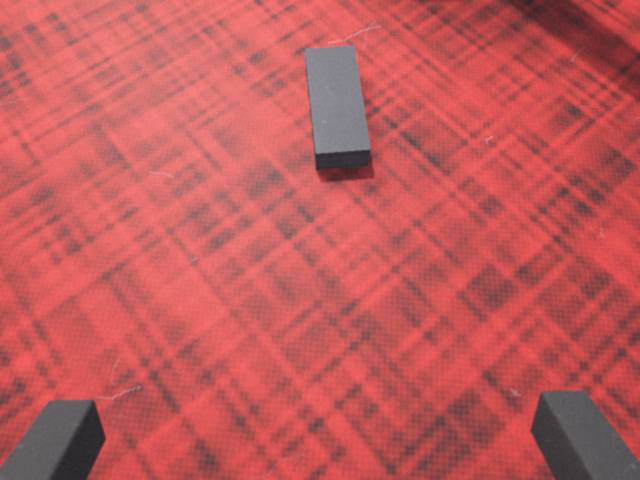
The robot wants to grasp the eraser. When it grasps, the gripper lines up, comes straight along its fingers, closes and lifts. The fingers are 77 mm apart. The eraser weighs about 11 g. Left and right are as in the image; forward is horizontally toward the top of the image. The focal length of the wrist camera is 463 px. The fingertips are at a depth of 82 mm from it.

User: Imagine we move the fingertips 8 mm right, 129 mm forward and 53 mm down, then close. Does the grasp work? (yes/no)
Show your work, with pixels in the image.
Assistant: Open fingertips: (241, 71) and (437, 69)
Their height above the table: 20 mm
Way in: clear.
Between the pads: nothing. They close 5 mm to the side of it.
Answer: no

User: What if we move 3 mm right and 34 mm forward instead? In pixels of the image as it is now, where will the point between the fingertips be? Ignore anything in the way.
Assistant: (333, 238)

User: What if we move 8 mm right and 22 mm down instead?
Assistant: (354, 420)

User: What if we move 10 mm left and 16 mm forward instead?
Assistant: (266, 329)

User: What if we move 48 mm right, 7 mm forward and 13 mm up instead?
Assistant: (622, 367)

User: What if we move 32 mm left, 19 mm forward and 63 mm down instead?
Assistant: (219, 361)

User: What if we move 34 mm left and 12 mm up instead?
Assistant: (95, 412)
